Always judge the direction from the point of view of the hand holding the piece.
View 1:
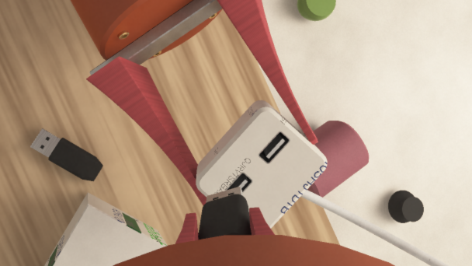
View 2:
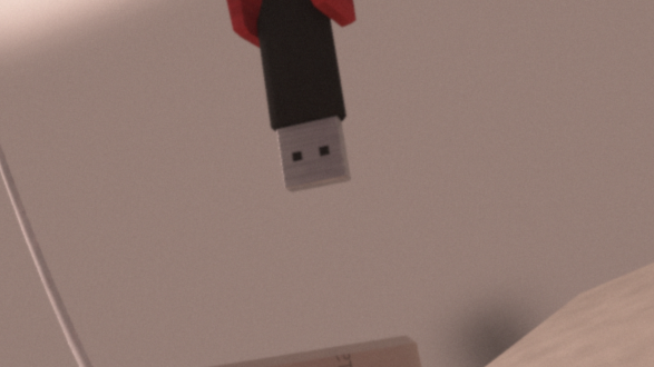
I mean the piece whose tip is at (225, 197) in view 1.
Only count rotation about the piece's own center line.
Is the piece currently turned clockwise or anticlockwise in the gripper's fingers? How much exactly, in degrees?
12 degrees anticlockwise
